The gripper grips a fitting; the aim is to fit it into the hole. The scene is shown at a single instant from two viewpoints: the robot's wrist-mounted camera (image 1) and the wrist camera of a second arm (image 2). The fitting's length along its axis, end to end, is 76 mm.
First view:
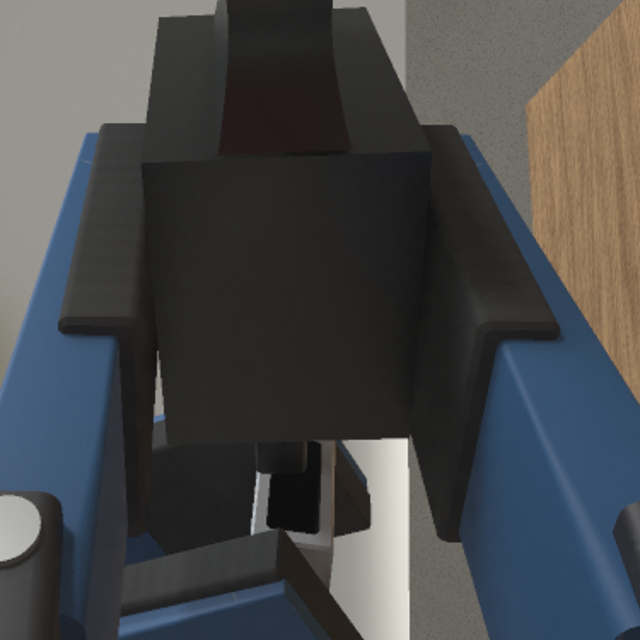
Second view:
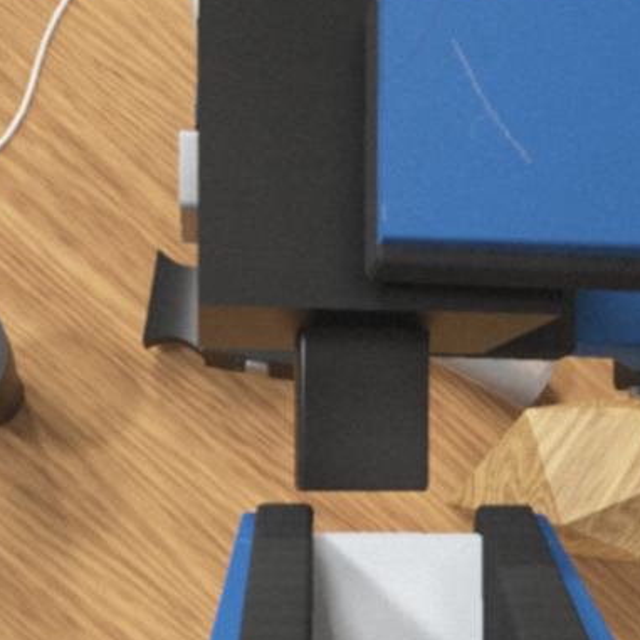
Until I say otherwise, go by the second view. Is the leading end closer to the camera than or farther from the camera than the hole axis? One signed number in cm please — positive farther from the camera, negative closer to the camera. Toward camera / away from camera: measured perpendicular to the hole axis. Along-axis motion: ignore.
-0.3
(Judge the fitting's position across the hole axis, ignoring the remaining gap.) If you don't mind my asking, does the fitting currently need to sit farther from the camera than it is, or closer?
farther
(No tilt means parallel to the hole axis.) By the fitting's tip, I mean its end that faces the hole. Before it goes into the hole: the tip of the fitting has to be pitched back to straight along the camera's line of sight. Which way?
Toward the lens
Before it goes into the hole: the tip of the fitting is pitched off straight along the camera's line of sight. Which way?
Away from the lens
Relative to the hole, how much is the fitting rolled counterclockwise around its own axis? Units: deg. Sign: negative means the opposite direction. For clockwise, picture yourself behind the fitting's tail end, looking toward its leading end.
8
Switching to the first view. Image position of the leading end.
x=277, y=431
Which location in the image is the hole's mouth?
x=295, y=483
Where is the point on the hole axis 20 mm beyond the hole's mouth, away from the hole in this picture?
x=304, y=370
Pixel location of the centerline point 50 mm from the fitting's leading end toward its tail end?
x=271, y=100
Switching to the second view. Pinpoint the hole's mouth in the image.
x=393, y=533
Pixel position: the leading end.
x=360, y=491
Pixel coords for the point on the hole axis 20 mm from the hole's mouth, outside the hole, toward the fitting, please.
x=393, y=363
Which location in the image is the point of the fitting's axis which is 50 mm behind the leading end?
x=361, y=49
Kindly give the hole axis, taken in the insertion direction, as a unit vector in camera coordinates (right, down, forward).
[-0.01, 1.00, -0.04]
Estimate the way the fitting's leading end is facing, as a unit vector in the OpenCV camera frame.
[0.00, 1.00, 0.01]
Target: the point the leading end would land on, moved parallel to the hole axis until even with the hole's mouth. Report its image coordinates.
x=360, y=533
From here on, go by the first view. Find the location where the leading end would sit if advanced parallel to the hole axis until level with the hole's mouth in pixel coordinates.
x=275, y=456
